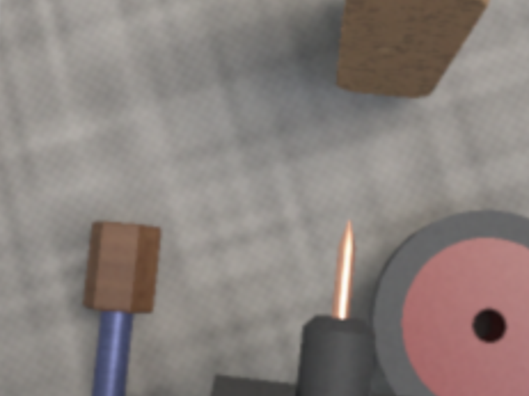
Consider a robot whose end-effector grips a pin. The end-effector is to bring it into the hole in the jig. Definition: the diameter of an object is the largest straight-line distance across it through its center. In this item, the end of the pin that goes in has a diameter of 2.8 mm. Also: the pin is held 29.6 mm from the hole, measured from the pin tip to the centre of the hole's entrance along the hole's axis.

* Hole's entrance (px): (388, 48)
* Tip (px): (349, 220)
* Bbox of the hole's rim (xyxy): [376, 45, 401, 51]
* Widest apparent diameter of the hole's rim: 25 px
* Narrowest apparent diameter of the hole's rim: 5 px
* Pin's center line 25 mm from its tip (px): (333, 381)
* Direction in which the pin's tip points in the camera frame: [0.11, -0.98, 0.17]
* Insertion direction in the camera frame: [0.11, -0.98, 0.17]
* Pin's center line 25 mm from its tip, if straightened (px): (333, 381)
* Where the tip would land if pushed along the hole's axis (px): (367, 41)
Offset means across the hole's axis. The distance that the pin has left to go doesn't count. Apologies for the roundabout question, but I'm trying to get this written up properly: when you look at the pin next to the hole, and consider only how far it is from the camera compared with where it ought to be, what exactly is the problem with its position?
It's too close to the camera
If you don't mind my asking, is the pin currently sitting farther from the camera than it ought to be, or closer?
closer
